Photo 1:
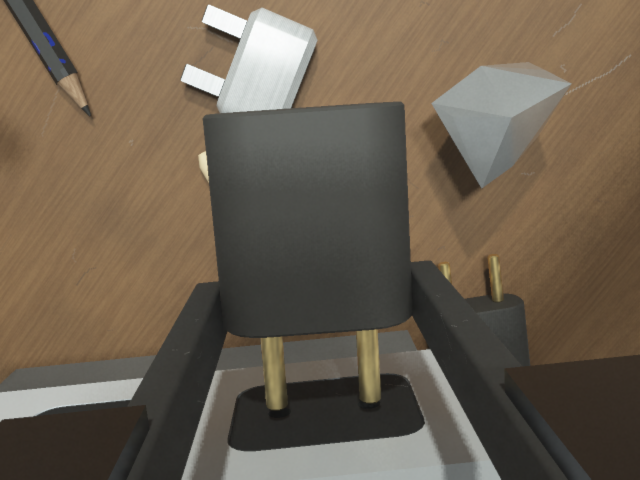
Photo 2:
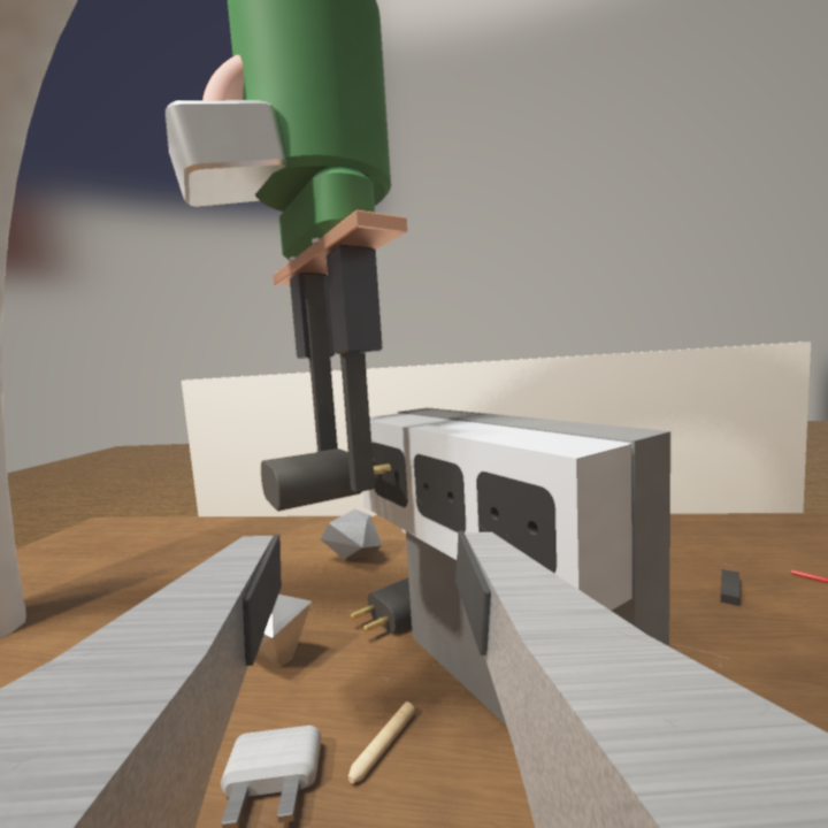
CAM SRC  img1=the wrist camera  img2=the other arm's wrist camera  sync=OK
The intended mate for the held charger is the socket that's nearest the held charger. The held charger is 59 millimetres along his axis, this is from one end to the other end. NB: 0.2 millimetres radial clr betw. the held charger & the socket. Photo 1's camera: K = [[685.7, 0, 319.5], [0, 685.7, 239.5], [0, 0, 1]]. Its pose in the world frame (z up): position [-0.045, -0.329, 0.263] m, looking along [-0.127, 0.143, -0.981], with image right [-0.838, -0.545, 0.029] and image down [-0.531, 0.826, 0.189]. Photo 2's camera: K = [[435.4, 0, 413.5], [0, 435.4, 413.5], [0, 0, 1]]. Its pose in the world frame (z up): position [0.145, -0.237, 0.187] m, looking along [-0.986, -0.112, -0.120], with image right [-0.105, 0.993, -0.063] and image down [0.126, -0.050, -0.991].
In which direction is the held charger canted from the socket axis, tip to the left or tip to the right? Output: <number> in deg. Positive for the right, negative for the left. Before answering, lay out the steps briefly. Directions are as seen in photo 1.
Tip at (324, 403)
50 mm back along its center line: (306, 157)
If it were straight, that would be at (299, 157)
The difference has a component of 7.5 px to the right
At about 5.3 px/mm, that's 7.5 / 5.3 = 1.4 mm
Its rear end leans asin(1.4 / 50) = 2° that way, so its tip points to the left
Final answer: -2
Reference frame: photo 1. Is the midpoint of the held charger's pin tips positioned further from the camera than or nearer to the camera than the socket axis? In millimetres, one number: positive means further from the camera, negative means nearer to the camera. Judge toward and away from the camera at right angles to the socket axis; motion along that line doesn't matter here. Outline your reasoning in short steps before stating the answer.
Photo 1: tip at (324, 403), socket at (324, 408)
Photo 2: tip at (381, 464), socket at (387, 473)
Let g be the gap along the axis, d the offset away from photo 1's camera, and s the offset to the right in photo 1
s ≈ 0.0 mm
In photo 1 it looks 0.9 mm out along the axis: 0.91 g + 0.42 d = 0.9
In photo 2 it looks -5.2 mm across the axis (down is positive): 0.96 d - 0.27 s = -5.2
Solving: g = 3.5 mm, d = -5.4 mm
Final answer: -5.4
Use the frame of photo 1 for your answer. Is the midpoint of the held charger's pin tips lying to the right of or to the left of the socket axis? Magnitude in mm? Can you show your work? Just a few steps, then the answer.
Tip at (324, 403), socket at (324, 408)
Gap along the axis ≈ 3.5 mm
Pushed straight in, it lands at (325, 419)
Its miss has a component of 0.1 px to the right
Scale that way ≈ 4.81 px/mm
Offset = 0.1 / 4.81 = 0.0 mm
Final answer: 0.0 mm
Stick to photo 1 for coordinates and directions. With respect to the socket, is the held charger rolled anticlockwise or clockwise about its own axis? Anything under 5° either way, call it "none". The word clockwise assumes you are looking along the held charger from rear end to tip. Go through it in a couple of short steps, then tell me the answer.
Across its tip, its midline runs from (267, 407) to (380, 399)
Matched to the socket, that would run from (267, 407) to (380, 399)
So it's rolled about 0°
Final answer: none
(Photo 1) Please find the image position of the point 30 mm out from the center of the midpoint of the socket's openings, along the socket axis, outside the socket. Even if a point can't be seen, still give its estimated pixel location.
(310, 271)
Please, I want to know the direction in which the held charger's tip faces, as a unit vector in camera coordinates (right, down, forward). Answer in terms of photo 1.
[0.07, 0.98, 0.20]
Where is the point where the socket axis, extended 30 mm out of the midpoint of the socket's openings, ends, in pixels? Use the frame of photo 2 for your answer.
(336, 484)
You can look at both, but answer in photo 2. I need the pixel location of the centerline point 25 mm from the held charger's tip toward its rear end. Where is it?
(337, 472)
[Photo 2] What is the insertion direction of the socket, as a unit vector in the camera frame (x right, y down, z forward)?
[0.84, -0.12, 0.53]
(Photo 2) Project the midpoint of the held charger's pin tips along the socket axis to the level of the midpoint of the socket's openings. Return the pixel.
(387, 463)
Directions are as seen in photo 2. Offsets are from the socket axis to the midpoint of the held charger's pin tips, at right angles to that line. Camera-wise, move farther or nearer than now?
Farther
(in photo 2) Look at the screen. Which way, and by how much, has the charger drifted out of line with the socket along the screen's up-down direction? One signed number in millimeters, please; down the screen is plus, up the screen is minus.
-5.2 mm
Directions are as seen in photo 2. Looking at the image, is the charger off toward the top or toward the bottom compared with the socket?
It's off toward the top of the image.
